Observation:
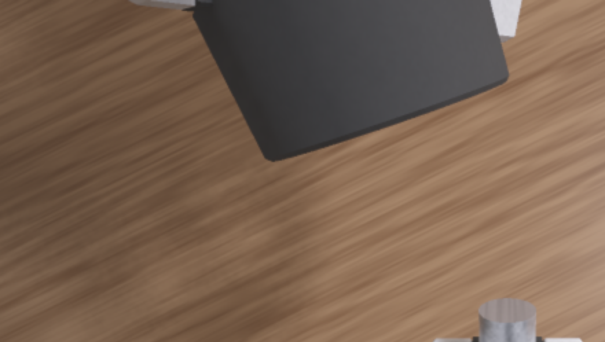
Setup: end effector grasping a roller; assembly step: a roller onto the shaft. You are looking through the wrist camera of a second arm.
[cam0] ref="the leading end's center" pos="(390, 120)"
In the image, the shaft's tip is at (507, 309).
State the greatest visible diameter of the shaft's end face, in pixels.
58 px
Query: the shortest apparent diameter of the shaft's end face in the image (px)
25 px
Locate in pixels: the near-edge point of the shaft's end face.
(511, 322)
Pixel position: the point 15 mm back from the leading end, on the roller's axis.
(354, 24)
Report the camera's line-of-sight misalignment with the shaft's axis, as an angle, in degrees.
65°
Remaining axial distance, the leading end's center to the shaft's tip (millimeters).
26.6 mm
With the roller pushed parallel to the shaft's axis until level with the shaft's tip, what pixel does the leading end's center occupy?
(405, 262)
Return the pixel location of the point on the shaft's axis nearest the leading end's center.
(507, 135)
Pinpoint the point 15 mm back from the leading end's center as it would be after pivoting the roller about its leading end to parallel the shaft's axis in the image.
(380, 20)
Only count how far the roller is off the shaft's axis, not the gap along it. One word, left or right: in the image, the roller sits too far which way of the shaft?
left
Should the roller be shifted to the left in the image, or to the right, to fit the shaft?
It should be shifted to the right.
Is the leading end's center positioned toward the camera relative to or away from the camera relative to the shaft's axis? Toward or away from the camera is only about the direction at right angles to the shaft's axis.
away
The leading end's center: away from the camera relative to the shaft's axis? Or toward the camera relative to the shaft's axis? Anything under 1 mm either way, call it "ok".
away
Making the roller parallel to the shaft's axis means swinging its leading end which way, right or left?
left
